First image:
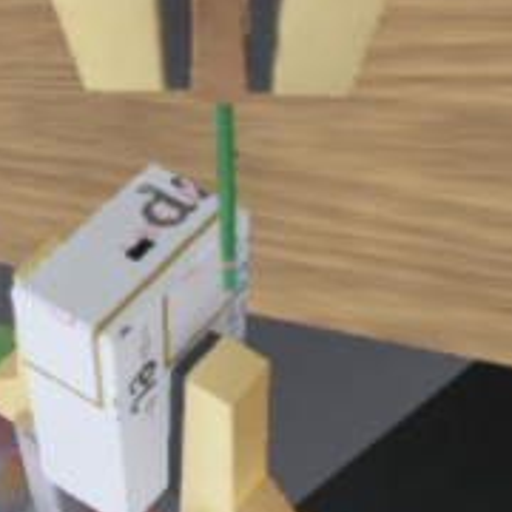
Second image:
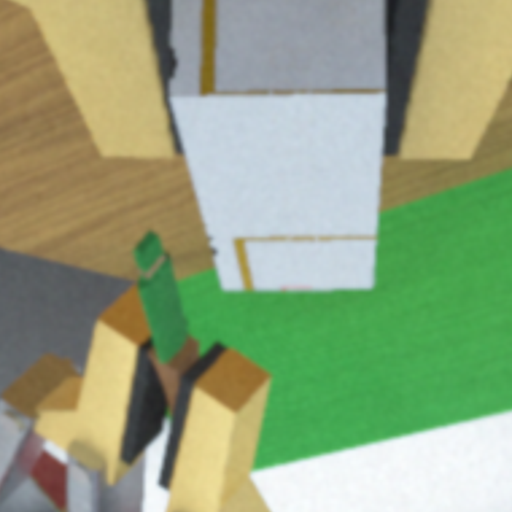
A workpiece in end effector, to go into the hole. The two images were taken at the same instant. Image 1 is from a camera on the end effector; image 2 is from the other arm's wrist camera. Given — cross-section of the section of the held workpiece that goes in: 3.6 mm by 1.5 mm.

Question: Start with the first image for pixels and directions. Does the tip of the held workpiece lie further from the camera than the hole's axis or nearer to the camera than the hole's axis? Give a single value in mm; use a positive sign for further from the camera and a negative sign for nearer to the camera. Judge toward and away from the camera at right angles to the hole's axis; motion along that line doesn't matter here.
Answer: -14
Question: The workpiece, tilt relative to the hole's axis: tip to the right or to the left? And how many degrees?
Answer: 2° right
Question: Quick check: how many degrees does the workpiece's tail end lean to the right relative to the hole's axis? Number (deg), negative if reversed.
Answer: -2
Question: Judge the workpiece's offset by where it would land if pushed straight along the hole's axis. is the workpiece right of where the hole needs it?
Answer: yes
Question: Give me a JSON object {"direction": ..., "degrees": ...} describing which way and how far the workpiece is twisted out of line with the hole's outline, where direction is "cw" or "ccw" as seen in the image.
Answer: {"direction": "ccw", "degrees": 35}
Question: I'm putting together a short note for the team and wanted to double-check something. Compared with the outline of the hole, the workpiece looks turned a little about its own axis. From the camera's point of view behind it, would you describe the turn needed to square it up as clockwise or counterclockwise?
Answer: Clockwise
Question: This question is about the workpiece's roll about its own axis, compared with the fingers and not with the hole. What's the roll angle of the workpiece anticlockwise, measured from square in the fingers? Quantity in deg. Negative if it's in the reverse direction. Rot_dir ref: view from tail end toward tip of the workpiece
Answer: 0
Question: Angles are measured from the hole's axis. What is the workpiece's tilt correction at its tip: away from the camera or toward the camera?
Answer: The tip needs 6° toward the camera.
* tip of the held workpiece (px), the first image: [229, 281]
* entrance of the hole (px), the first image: [140, 249]
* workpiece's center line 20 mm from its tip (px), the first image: [225, 165]
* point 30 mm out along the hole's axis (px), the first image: [130, 59]
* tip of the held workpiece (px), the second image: [145, 241]
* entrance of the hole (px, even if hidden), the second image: [289, 166]
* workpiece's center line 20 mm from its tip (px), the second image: [164, 312]
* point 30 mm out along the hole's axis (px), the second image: [298, 264]
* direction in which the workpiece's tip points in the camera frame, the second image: [-0.01, -0.33, -0.94]
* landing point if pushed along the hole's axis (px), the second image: [132, 209]
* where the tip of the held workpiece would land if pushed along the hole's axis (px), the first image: [228, 333]
